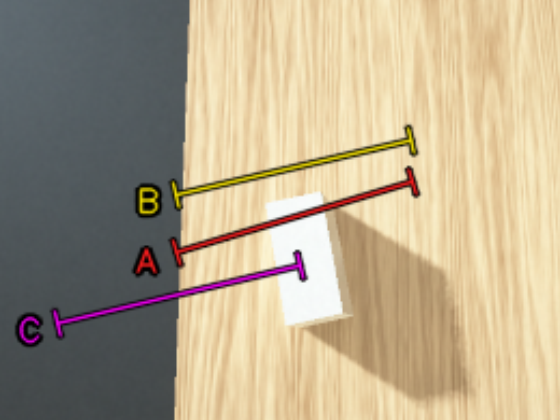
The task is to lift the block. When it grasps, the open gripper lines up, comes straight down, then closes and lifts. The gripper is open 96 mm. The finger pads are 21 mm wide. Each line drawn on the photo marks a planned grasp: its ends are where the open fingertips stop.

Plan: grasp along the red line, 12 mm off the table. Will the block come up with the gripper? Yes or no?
Yes
